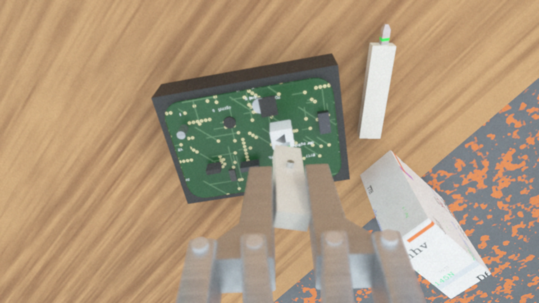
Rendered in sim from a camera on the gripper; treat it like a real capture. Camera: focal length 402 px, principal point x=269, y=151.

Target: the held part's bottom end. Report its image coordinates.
x=285, y=143

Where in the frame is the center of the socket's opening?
x=282, y=139

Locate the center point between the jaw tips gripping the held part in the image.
x=289, y=181

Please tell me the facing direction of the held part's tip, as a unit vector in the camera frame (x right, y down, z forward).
[0.00, -0.45, 0.89]

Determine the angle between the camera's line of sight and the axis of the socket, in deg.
27°

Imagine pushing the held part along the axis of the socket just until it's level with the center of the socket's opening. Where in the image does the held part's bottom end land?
x=285, y=139

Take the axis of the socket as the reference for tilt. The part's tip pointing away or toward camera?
away

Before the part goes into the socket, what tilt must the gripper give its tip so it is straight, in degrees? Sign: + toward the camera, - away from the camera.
+2°

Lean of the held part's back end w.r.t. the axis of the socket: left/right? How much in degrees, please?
0°

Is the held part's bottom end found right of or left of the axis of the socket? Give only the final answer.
right

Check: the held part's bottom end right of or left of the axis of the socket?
right

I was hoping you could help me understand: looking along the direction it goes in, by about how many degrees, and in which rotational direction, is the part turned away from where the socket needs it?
19° clockwise

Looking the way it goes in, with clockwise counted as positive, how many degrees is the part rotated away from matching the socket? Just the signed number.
+19

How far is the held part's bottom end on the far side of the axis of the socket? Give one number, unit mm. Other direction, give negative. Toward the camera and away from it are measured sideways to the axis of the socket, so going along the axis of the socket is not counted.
0.0
